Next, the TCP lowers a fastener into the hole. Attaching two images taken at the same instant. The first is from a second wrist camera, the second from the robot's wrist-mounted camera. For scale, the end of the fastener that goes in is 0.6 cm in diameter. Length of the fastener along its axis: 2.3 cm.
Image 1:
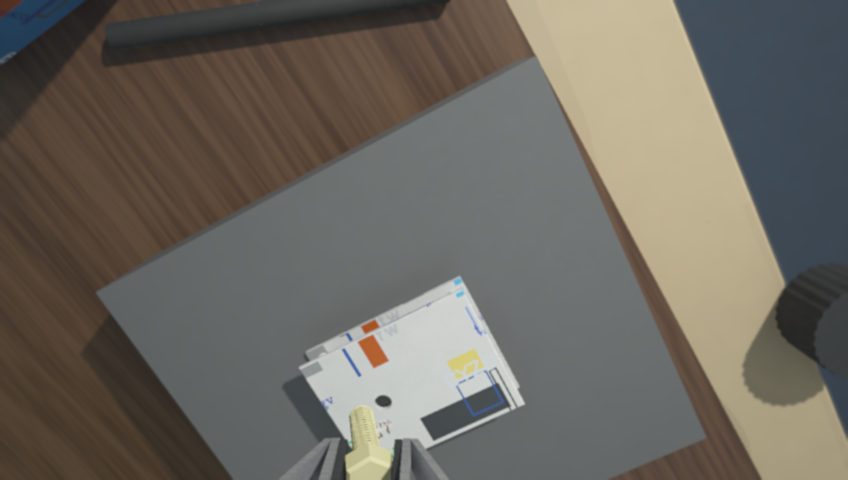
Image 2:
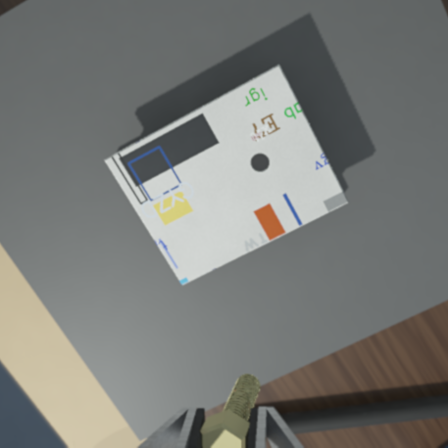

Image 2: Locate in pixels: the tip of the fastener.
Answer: (248, 383)
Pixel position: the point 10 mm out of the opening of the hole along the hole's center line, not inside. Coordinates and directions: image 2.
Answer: (259, 168)
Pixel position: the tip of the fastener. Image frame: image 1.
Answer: (361, 415)
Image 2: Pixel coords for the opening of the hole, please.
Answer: (260, 162)
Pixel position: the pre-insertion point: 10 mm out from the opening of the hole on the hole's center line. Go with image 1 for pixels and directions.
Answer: (381, 418)
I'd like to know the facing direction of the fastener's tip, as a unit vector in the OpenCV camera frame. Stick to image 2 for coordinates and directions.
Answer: [0.19, -0.27, 0.95]
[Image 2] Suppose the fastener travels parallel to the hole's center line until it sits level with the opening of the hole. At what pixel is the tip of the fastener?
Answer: (259, 273)
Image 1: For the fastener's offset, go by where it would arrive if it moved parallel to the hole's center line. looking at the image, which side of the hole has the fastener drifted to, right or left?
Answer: left
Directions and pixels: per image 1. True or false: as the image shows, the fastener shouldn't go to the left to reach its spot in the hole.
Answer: True
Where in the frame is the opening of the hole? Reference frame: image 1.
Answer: (383, 402)
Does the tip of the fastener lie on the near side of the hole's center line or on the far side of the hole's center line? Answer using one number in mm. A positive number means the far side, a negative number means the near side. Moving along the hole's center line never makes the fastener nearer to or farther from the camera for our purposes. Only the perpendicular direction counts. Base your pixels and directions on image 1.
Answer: -40.9
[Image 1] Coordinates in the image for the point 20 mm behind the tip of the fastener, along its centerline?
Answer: (369, 472)
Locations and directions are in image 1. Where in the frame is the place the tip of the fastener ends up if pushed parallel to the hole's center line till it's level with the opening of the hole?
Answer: (382, 302)
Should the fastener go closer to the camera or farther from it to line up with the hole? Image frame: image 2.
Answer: Closer
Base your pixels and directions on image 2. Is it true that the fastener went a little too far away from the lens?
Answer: Yes
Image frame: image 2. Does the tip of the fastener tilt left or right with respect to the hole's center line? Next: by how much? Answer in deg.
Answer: right, 11 deg
